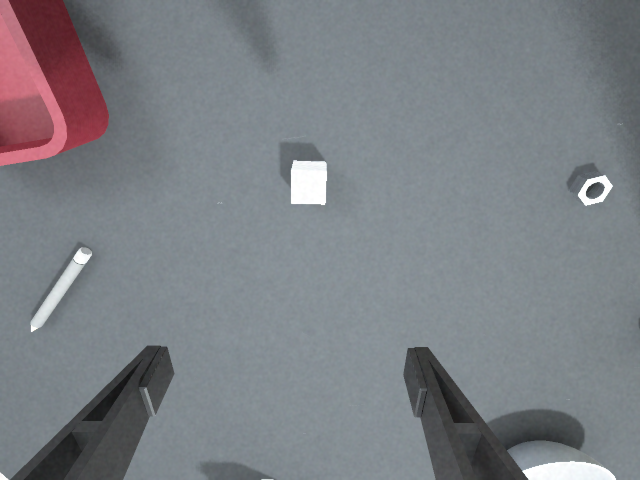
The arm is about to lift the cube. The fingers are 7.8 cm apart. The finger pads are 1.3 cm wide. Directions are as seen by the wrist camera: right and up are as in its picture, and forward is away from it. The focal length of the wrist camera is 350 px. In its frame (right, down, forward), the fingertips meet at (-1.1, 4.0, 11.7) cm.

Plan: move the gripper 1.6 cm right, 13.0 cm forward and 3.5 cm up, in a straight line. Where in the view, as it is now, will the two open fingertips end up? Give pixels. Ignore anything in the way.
(272, 246) and (383, 247)

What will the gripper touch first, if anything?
Nothing
